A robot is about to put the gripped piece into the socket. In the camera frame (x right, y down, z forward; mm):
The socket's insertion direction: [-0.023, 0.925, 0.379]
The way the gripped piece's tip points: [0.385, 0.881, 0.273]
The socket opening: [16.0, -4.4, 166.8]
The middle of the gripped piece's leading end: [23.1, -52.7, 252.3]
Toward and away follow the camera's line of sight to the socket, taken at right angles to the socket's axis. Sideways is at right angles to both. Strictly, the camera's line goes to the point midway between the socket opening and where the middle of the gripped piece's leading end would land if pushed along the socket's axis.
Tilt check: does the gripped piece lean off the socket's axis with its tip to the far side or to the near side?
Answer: near side
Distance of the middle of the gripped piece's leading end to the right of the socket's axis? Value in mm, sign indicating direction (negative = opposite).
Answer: -3
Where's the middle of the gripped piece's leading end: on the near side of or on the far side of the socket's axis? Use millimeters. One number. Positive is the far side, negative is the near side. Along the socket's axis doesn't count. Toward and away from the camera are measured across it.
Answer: 98
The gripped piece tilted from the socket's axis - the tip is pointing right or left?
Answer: right
